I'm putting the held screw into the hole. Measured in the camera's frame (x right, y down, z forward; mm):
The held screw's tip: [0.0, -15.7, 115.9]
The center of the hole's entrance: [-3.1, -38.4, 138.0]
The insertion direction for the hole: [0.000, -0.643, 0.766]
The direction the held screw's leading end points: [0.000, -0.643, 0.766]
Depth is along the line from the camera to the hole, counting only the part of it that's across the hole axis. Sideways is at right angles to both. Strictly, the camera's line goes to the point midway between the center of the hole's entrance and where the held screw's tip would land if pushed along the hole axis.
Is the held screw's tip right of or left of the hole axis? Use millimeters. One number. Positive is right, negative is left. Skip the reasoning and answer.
3.2

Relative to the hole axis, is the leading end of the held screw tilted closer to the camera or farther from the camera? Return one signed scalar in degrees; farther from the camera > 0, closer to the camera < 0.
0

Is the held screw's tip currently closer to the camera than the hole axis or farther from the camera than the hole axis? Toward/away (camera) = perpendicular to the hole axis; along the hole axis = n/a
Farther
